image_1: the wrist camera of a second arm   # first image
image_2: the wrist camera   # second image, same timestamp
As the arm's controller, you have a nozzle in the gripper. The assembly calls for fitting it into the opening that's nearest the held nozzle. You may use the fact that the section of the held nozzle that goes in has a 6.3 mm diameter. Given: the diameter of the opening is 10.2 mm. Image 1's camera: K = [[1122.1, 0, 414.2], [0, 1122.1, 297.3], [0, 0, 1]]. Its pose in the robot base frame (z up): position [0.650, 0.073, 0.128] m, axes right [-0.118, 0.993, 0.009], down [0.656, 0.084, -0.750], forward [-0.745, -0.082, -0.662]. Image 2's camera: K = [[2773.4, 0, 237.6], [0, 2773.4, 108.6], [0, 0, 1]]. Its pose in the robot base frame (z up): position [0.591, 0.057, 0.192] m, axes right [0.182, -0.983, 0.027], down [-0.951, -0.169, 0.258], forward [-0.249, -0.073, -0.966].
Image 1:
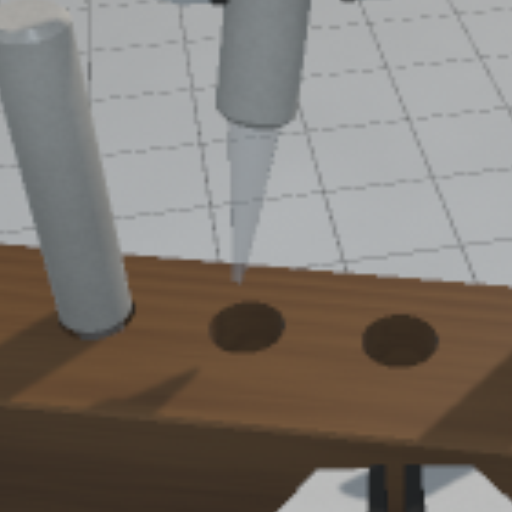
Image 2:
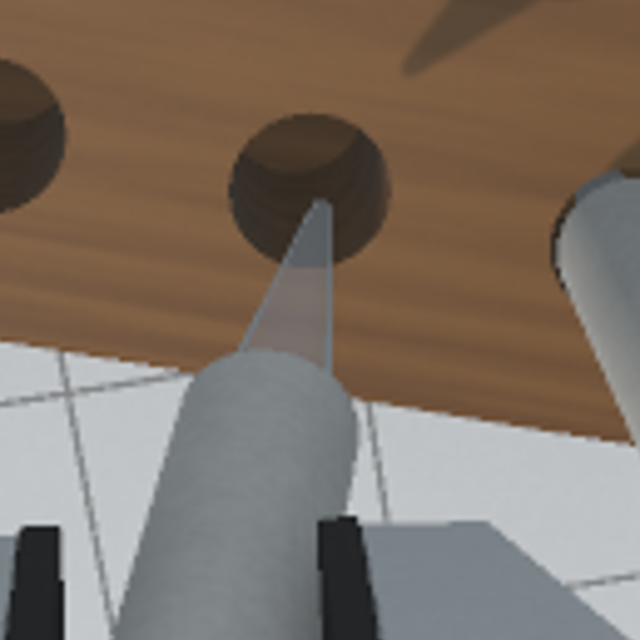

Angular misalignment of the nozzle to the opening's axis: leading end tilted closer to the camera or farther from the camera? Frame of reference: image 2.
closer
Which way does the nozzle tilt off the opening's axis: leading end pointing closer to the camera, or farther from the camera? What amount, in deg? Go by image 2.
closer, 11°
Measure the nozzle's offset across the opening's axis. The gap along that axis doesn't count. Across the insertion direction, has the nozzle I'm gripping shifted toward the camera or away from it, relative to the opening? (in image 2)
It has shifted toward the camera.
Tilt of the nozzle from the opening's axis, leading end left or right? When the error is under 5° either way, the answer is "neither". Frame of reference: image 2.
right
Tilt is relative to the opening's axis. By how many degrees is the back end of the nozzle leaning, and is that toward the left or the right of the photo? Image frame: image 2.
12°, toward the left.
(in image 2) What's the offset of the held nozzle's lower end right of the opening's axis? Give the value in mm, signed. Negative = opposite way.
0.5
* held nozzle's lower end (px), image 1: (237, 280)
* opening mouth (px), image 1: (246, 327)
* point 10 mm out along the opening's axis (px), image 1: (239, 269)
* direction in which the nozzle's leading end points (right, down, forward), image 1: [-0.17, 0.87, 0.46]
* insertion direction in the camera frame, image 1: [-0.01, 0.75, 0.66]
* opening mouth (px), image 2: (310, 191)
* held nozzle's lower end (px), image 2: (321, 210)
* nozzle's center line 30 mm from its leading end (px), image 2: (248, 510)
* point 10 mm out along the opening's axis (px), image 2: (319, 240)
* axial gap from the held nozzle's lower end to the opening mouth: 9.6 mm
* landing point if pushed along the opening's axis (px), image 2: (313, 165)
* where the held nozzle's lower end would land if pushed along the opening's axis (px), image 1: (244, 335)
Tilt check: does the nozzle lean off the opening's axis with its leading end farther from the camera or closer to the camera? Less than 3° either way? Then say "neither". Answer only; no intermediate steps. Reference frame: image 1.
closer
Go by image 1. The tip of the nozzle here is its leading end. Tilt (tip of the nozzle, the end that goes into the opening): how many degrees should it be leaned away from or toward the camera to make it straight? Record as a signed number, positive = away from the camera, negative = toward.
12°
